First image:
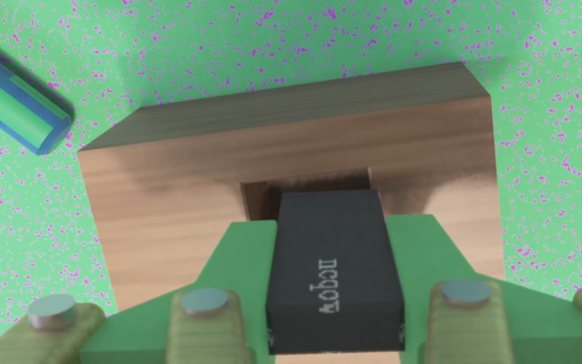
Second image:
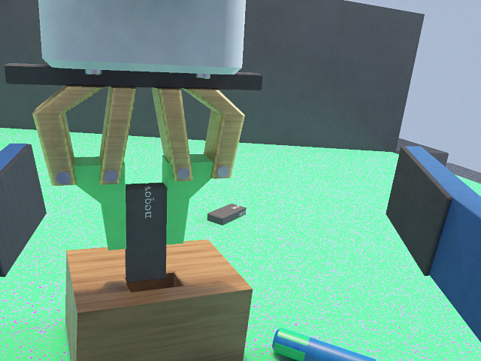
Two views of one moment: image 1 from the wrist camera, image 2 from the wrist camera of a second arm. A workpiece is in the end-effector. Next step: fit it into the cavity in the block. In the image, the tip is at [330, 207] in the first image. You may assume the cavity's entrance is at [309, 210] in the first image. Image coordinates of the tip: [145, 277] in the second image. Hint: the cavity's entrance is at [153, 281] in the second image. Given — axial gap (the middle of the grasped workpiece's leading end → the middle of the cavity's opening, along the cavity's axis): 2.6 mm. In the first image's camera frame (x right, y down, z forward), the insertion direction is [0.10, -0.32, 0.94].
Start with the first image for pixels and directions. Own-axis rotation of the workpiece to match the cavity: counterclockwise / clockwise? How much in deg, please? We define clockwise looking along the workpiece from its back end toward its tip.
6° counterclockwise
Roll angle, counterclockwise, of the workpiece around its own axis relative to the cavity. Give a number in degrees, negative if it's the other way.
-6
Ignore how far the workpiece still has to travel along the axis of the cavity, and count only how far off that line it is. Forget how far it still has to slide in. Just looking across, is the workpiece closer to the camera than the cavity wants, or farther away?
closer
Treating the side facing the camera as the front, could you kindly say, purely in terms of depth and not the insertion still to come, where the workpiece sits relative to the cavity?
In front of it
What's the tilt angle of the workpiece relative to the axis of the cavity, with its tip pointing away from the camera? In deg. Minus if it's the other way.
1
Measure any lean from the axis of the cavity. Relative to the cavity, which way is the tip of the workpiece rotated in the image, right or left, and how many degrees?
Left, 4 degrees
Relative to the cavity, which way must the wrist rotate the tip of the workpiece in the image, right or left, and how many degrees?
Right, 4 degrees
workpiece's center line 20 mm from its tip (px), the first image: [332, 260]
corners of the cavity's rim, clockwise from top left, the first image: [242, 184], [367, 169], [377, 237], [255, 250]
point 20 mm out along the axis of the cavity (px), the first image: [298, 263]
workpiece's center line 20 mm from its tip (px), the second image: [145, 230]
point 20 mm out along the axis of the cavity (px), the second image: [157, 234]
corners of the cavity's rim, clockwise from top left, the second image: [124, 276], [174, 271], [183, 285], [130, 291]
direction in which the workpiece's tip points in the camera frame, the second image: [-0.05, 0.96, 0.27]
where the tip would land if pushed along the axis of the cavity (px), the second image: [145, 283]
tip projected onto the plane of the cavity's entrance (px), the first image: [331, 201]
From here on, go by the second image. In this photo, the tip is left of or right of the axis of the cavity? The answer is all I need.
left
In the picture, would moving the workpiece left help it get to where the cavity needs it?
No
